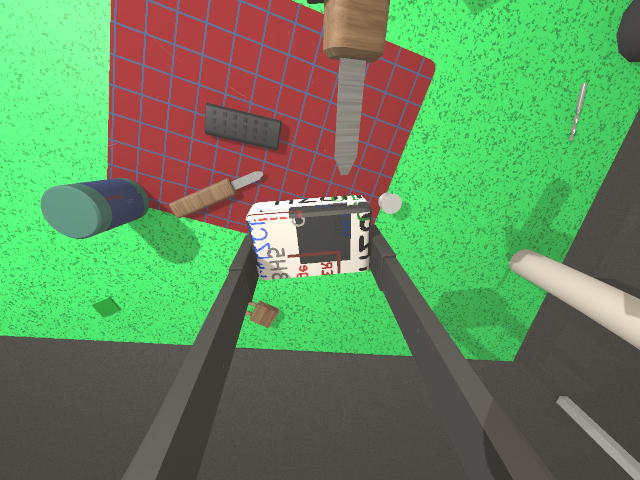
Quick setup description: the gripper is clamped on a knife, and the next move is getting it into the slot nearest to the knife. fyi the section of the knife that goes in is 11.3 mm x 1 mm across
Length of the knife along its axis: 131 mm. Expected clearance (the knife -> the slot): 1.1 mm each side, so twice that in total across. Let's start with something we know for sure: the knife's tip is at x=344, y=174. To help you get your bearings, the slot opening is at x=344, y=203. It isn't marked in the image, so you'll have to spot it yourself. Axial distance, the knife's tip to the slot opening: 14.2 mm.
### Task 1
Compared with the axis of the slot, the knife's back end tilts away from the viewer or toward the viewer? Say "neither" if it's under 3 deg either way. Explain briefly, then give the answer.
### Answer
Tip at x=344, y=174
50 mm back along its center line: x=354, y=35
If it were straight, that would be at x=343, y=35
The difference has a component of 0.3 px away from the viewer
At about 0.7 px/mm, that's 0.3 / 0.7 = 0.4 mm
Its back end leans asin(0.4 / 50) = 0° that way
Final answer: neither

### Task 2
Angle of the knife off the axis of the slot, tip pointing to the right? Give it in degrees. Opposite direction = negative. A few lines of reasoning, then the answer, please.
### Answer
Tip at x=344, y=174
50 mm back along its center line: x=354, y=35
If it were straight, that would be at x=343, y=35
The difference has a component of 11.3 px to the right
At about 2.8 px/mm, that's 11.3 / 2.8 = 4.0 mm
Its back end leans asin(4.0 / 50) = 5° that way, so its tip points to the left
Final answer: -5

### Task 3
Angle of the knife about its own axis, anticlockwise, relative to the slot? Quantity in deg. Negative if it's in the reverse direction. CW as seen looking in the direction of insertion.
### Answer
24

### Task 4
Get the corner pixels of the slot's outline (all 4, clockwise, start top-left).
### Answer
x=330, y=203, x=357, y=201, x=359, y=204, x=331, y=206

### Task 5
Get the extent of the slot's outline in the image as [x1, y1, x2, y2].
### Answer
[330, 201, 359, 206]

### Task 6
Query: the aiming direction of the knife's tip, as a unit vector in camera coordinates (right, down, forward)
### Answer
[-0.02, 0.87, 0.49]

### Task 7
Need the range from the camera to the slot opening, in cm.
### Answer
11.9 cm

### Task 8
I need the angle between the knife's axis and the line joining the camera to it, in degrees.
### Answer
76

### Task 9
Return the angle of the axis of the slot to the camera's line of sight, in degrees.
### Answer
69
